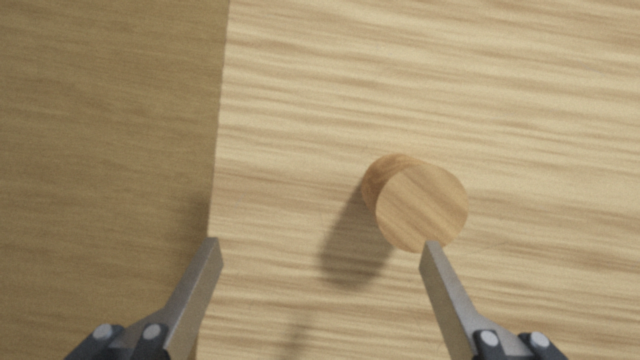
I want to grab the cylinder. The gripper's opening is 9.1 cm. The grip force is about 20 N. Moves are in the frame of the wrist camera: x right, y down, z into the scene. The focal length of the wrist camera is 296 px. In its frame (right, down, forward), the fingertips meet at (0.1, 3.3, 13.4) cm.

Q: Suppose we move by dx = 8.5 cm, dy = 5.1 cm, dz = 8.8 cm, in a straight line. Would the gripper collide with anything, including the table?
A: No
